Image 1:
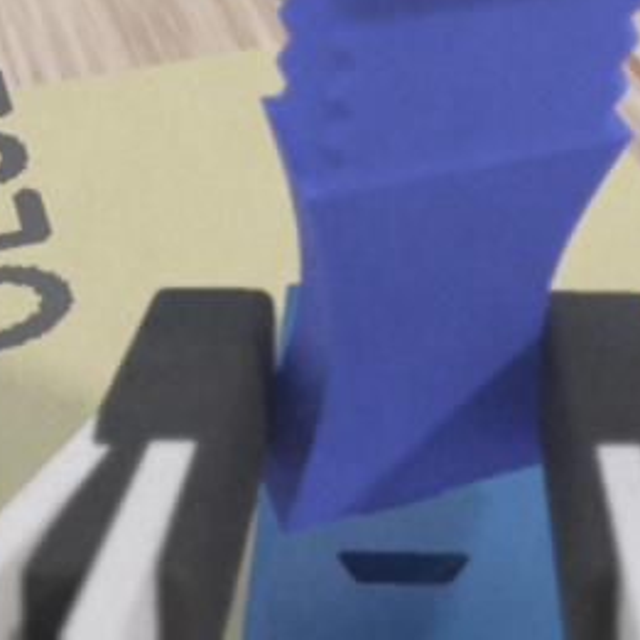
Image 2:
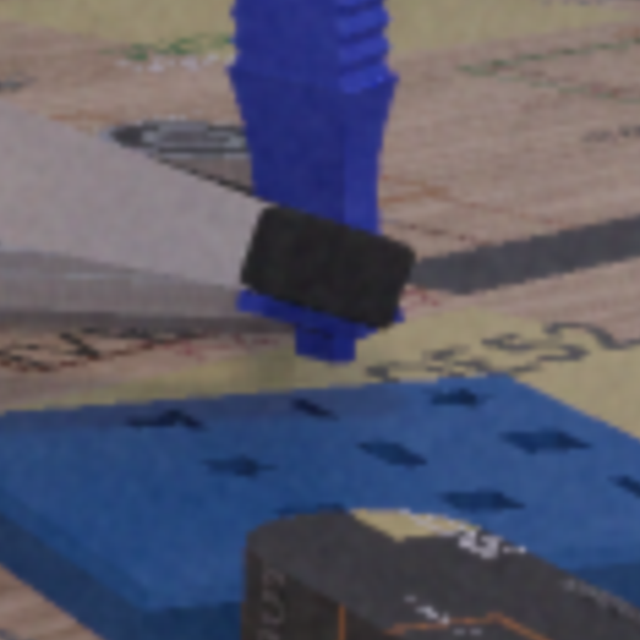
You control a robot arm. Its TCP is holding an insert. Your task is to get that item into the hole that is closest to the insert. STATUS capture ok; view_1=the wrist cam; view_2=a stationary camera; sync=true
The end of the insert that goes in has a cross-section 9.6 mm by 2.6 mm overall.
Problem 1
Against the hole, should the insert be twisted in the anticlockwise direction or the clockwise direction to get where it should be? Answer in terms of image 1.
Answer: clockwise
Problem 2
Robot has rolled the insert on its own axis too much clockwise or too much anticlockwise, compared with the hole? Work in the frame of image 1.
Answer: anticlockwise
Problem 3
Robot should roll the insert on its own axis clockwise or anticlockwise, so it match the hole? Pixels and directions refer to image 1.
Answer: clockwise
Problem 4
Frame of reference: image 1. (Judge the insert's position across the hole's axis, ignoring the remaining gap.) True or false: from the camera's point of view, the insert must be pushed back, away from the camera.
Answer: False
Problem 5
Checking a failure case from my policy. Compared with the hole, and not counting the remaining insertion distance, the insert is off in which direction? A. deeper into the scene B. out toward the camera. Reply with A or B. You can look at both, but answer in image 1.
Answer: A
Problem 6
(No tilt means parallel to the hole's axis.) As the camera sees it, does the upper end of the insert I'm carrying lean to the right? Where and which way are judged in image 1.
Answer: Yes
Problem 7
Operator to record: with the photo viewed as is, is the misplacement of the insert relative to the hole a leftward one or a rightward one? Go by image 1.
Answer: Leftward
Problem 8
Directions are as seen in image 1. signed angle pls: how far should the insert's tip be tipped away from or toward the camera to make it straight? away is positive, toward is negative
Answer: -7°
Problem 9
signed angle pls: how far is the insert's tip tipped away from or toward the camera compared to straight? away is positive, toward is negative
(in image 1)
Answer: +7°
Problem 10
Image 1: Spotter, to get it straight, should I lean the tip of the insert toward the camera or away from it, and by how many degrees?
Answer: Toward the camera, 7°
